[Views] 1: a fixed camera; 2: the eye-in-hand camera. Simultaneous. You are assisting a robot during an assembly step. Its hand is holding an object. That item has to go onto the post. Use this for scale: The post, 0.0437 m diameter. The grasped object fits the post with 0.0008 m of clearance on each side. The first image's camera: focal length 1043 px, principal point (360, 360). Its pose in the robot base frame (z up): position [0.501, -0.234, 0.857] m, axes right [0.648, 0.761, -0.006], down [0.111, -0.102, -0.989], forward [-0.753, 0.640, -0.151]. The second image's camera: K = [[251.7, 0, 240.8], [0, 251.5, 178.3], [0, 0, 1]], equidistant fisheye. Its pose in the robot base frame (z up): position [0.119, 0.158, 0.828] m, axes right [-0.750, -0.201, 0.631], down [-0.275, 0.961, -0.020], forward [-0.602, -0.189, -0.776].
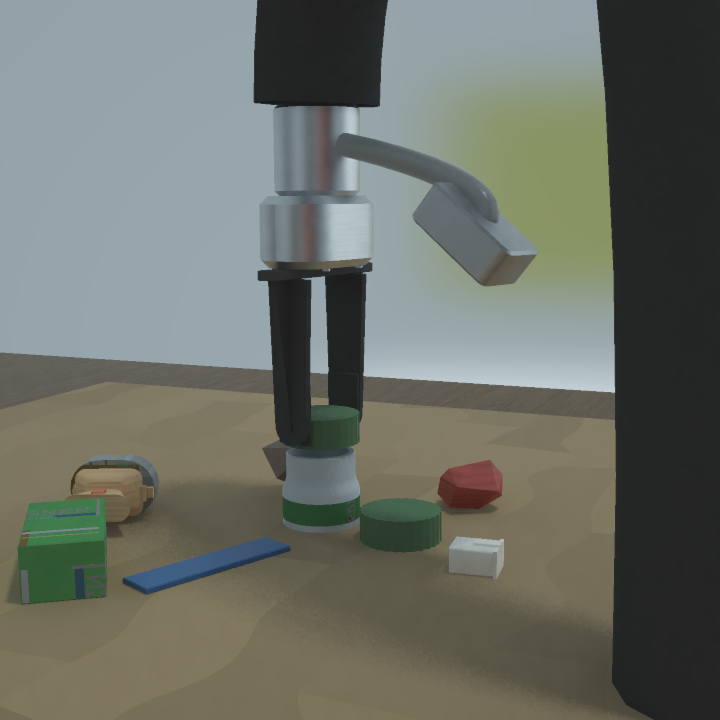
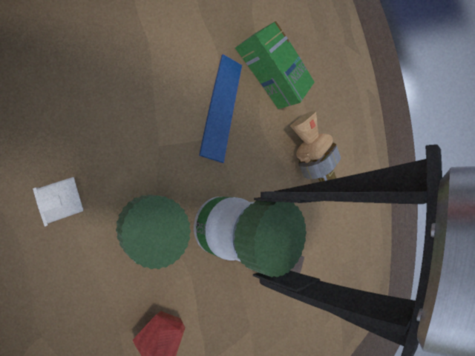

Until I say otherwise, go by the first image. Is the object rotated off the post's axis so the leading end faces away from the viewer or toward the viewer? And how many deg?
0°
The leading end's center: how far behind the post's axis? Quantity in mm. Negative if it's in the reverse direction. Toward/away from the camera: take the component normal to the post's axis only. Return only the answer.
-0.1
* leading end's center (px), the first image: (320, 441)
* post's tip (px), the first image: (320, 450)
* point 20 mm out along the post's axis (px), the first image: (320, 419)
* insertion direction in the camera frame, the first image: [0.01, 0.99, 0.15]
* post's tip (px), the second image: (256, 233)
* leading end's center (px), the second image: (262, 235)
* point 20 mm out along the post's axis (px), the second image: (277, 238)
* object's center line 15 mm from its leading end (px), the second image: (279, 238)
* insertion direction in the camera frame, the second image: [-0.63, 0.02, 0.78]
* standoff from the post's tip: 6.3 mm
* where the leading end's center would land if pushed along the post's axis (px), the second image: (256, 233)
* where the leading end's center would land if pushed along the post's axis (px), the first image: (320, 450)
